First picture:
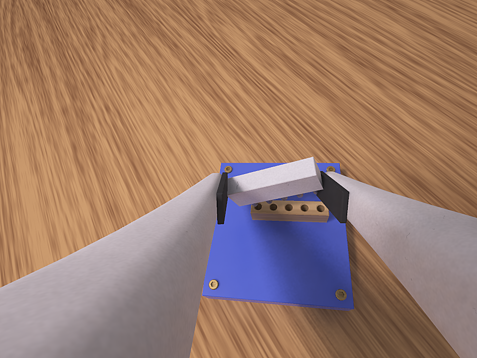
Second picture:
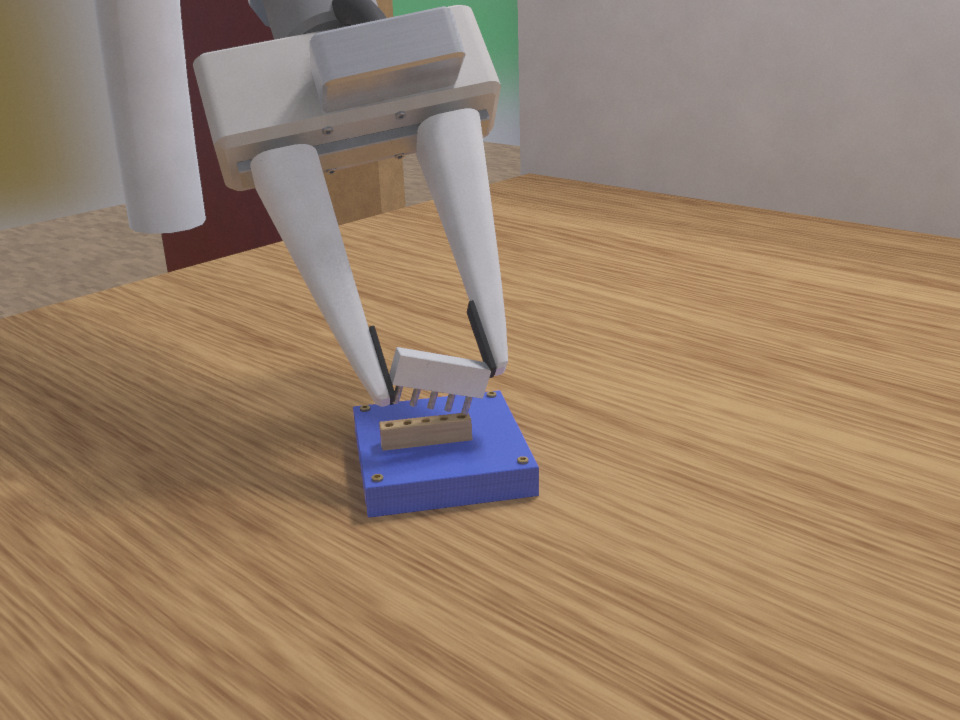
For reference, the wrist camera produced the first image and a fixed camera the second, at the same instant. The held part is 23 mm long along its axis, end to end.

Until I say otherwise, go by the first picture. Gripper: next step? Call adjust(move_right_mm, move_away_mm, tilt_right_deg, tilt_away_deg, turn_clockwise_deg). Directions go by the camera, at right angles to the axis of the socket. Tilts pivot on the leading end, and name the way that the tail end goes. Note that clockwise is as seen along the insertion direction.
adjust(2.3, -2.0, 18, 1, 5)
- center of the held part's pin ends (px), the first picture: (284, 197)
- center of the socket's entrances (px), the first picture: (288, 207)
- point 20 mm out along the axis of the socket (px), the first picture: (289, 189)
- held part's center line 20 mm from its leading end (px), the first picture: (270, 180)
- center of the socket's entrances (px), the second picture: (425, 420)
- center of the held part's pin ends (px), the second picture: (430, 407)
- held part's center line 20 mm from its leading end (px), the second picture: (442, 365)
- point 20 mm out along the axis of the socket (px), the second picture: (422, 378)
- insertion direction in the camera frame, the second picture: [0.03, 0.92, 0.39]
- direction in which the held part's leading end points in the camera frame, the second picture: [-0.27, 0.91, 0.31]
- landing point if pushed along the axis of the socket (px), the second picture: (431, 421)
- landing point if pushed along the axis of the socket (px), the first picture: (284, 203)

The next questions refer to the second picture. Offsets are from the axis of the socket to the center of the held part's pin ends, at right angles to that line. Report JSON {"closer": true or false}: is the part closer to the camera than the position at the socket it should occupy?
{"closer": true}

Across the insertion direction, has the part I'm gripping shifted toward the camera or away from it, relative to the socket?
It has shifted toward the camera.

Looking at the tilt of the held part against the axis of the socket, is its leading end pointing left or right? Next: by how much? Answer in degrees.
left, 18°

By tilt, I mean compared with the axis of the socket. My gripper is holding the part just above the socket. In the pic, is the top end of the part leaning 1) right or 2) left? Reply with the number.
1
